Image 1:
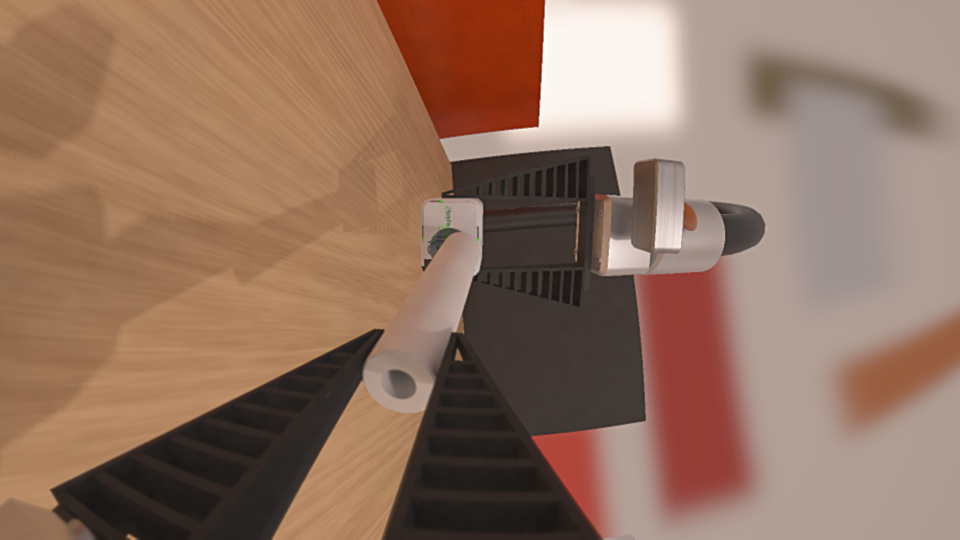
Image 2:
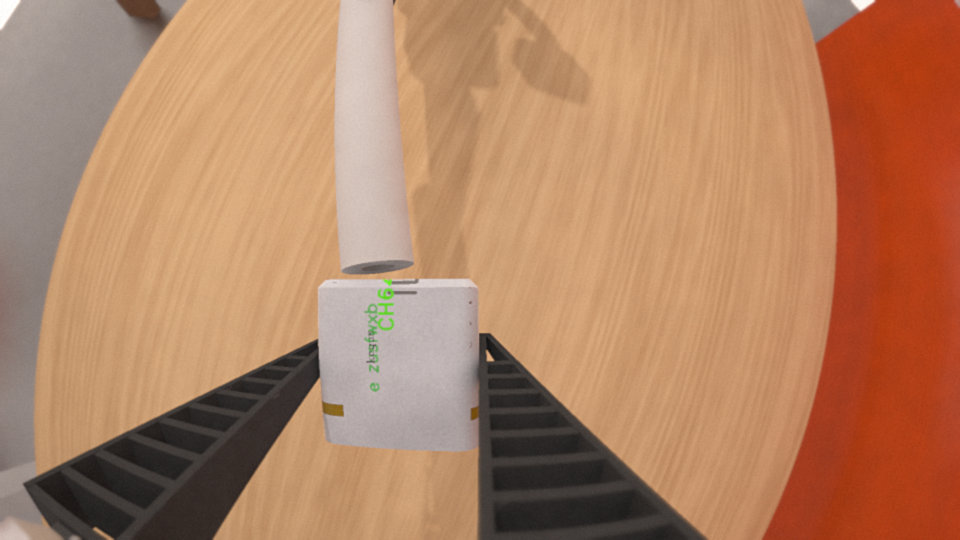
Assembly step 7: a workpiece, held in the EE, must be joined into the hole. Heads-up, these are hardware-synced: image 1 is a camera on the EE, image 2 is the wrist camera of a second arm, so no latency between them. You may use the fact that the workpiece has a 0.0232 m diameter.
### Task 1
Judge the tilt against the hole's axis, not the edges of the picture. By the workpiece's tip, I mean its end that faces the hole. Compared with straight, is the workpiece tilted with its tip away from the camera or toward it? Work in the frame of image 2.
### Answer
It's tilted with its tip toward the camera.
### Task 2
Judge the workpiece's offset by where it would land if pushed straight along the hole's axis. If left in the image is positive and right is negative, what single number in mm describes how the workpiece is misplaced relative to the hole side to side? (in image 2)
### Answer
+2 mm
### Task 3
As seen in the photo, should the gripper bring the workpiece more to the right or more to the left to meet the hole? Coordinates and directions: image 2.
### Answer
It should bring it more to the right.
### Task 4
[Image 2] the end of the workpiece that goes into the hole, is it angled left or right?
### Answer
right
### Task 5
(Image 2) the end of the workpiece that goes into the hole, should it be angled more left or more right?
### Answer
left
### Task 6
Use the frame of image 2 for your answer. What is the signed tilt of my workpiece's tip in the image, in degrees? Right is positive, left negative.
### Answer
7°
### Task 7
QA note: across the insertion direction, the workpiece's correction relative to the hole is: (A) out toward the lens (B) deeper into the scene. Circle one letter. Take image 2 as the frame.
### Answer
B
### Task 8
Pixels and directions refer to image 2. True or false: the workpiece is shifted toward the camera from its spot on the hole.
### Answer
True
